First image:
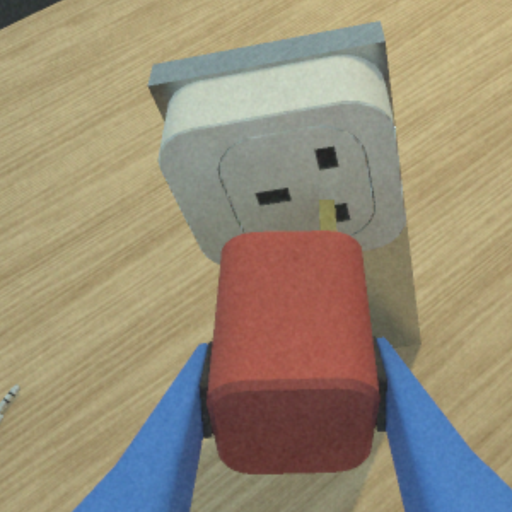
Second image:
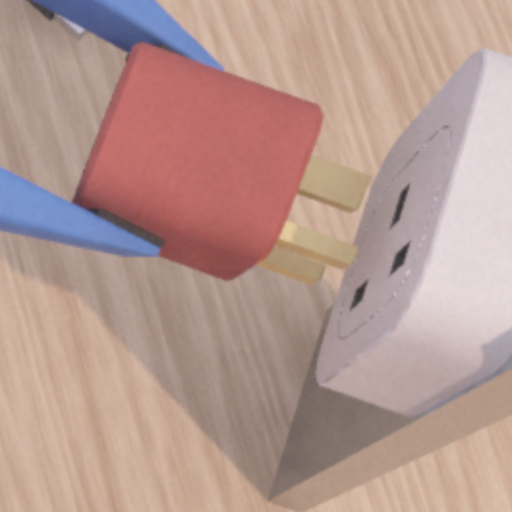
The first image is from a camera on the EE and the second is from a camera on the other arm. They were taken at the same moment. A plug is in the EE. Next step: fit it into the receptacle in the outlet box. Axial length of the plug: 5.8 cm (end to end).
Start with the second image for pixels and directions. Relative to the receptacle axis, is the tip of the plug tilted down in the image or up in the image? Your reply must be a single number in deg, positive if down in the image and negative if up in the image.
1
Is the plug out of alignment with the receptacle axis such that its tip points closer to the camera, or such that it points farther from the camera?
farther
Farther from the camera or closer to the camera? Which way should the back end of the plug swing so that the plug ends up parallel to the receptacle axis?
farther
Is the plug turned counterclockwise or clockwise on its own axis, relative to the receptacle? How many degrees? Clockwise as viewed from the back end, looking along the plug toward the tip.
11° clockwise
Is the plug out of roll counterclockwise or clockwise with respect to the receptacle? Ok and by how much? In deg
11° clockwise
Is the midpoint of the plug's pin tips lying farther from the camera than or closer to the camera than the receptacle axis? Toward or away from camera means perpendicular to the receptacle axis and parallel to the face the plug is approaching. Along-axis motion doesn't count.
farther
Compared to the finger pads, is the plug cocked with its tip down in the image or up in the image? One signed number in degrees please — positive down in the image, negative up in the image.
1
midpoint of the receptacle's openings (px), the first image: (299, 192)
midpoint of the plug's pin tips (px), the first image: (291, 234)
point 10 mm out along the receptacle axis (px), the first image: (300, 219)
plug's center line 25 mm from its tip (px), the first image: (292, 307)
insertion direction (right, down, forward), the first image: [-0.04, -0.71, 0.70]
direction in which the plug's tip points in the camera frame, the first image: [-0.03, -0.69, 0.73]
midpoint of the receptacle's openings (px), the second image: (390, 237)
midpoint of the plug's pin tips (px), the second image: (350, 227)
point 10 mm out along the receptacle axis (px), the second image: (343, 221)
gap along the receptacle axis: 6 mm
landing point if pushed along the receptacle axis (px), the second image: (377, 236)
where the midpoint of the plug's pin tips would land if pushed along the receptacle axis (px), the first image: (291, 218)
